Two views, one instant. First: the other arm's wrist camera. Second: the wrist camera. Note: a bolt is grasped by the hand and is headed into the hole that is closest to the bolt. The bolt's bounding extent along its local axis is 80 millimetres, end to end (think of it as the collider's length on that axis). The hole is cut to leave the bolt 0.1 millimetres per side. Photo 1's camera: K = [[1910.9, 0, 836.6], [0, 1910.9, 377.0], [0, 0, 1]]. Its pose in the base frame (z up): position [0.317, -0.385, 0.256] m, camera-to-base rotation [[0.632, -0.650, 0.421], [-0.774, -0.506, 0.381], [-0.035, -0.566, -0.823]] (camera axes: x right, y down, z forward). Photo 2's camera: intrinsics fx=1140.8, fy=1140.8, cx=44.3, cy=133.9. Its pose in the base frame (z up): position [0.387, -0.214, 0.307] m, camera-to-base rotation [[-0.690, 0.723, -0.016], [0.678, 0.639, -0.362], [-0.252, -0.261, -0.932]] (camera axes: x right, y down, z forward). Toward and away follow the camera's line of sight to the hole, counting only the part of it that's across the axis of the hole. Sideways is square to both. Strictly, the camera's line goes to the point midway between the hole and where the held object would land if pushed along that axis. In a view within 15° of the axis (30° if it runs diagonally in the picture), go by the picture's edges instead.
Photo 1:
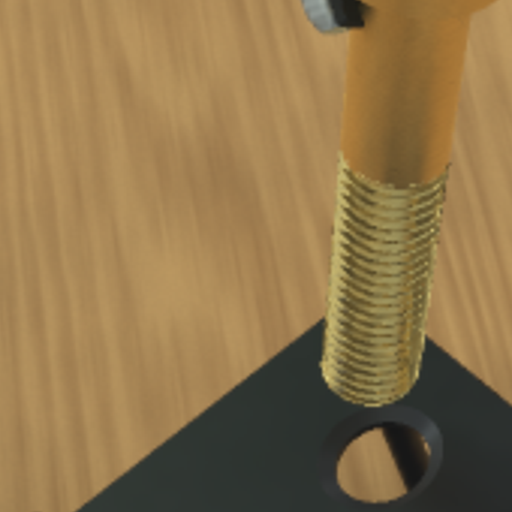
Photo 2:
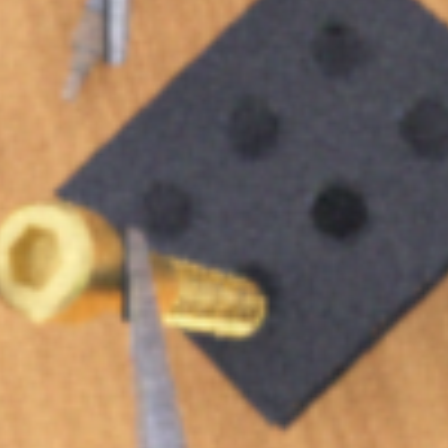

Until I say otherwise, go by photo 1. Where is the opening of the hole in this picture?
(380, 456)

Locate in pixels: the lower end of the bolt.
(370, 369)

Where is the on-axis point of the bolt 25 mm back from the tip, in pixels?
(384, 241)

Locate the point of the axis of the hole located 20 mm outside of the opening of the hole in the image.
(341, 367)

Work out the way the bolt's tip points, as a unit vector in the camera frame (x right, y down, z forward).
[-0.26, 0.58, 0.77]

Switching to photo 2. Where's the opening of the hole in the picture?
(250, 294)

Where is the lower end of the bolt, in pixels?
(238, 308)

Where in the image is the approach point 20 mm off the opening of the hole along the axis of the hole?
(242, 282)

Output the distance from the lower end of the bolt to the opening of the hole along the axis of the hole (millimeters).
12.9

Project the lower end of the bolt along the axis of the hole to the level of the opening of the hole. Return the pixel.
(243, 315)

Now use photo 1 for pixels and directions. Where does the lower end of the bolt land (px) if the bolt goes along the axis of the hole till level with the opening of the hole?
(393, 426)

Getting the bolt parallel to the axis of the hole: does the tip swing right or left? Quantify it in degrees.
16 degrees right

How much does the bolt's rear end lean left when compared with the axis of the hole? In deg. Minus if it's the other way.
-16

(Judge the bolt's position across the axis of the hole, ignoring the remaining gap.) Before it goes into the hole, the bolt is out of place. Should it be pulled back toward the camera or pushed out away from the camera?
Pulled back

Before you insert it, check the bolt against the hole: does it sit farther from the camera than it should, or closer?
Farther

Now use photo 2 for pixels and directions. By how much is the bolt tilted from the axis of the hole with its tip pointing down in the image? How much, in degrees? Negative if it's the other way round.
0
